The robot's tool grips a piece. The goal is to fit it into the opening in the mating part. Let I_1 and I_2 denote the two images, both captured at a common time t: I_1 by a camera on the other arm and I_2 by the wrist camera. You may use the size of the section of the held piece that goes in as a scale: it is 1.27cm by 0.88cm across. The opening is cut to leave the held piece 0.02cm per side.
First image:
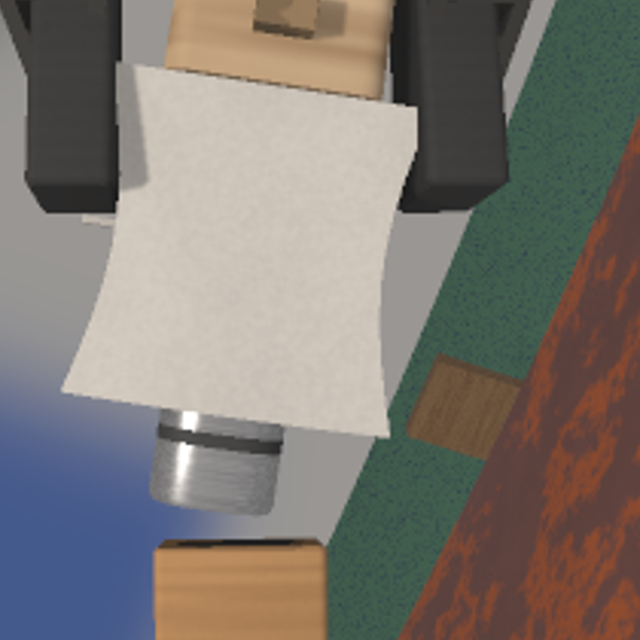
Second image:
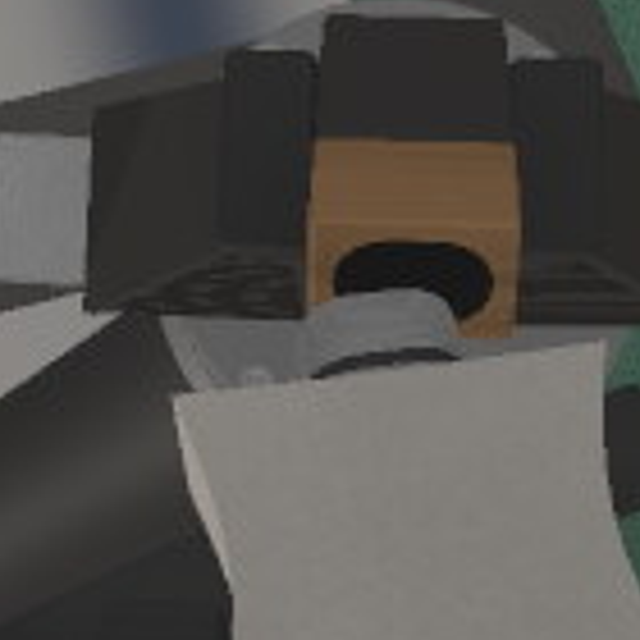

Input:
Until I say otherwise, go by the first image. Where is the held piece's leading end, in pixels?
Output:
(210, 505)
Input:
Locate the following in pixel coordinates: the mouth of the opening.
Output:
(240, 543)
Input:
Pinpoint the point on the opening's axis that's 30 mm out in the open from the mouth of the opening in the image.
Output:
(236, 254)
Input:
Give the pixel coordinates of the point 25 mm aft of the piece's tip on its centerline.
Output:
(245, 262)
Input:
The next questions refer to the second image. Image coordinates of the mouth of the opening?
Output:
(412, 283)
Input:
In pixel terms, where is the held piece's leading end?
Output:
(375, 327)
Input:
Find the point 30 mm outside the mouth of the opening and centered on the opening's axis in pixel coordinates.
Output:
(414, 571)
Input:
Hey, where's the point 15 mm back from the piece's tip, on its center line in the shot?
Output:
(403, 476)
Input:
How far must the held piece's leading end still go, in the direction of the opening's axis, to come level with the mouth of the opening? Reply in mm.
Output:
4 mm
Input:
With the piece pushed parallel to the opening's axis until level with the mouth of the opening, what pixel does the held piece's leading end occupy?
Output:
(375, 293)
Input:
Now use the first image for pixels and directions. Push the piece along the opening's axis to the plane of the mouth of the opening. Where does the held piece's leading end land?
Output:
(210, 544)
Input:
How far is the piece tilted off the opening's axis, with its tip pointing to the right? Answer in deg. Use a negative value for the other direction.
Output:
-9
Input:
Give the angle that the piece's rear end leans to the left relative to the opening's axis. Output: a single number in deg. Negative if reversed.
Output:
-9
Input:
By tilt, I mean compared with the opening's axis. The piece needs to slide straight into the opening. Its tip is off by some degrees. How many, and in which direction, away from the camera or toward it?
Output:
6 degrees, away from the camera.
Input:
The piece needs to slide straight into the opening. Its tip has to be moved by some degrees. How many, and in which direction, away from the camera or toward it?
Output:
6 degrees, toward the camera.
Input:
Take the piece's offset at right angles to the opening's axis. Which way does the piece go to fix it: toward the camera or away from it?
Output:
Away from the camera, 1 mm.
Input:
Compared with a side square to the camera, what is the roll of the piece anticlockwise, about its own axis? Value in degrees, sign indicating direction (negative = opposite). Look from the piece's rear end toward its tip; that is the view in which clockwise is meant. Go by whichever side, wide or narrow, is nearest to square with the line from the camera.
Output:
3
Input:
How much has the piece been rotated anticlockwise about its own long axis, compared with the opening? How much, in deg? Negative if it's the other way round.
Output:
3
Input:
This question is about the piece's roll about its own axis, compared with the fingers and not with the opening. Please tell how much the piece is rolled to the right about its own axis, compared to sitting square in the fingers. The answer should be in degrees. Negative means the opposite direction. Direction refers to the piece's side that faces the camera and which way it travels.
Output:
0
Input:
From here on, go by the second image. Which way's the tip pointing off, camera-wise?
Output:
Toward the camera.
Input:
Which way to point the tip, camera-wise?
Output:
Away from the camera.
